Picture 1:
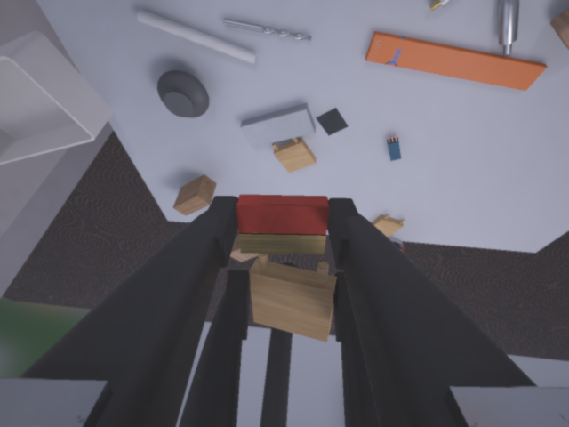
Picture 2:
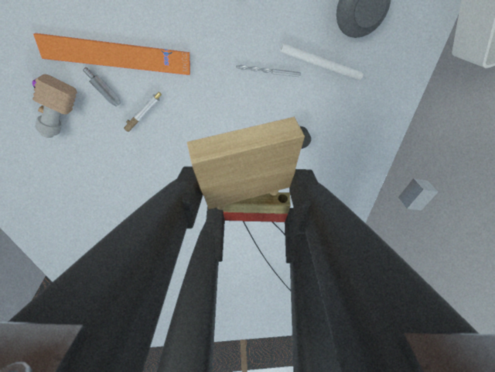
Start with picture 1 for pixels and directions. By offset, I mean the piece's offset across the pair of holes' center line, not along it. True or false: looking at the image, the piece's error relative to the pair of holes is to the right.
True
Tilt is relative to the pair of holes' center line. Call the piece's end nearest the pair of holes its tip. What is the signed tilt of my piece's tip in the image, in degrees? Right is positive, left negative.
-1.6°
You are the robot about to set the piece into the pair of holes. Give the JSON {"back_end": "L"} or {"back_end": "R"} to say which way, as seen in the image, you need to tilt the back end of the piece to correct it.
{"back_end": "L"}
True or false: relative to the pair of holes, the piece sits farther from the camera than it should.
False
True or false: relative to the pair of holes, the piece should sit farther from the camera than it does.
True
